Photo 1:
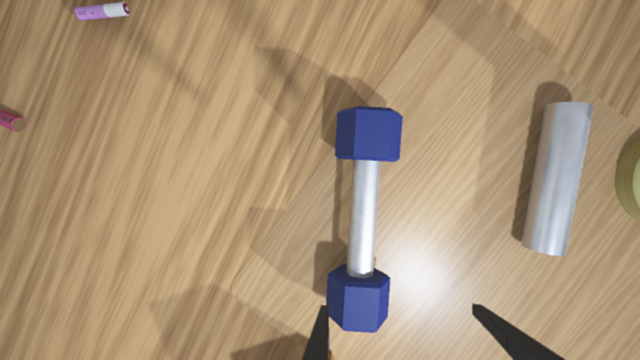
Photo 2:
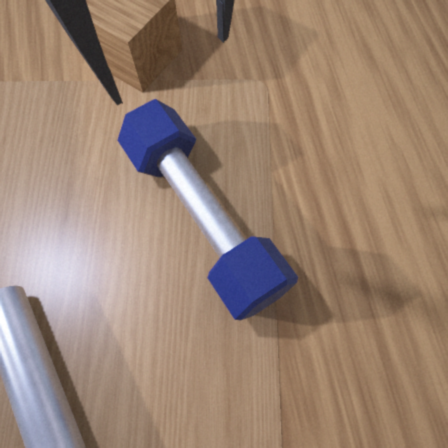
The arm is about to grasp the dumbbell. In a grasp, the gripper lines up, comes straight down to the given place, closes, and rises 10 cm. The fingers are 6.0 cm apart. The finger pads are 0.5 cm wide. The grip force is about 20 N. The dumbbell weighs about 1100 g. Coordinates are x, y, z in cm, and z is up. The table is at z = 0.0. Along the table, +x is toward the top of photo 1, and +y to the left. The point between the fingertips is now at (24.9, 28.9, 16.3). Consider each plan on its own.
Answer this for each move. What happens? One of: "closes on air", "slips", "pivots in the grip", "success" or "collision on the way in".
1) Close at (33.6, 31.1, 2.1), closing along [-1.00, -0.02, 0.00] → slips
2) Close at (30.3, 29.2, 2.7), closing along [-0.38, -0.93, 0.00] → slips
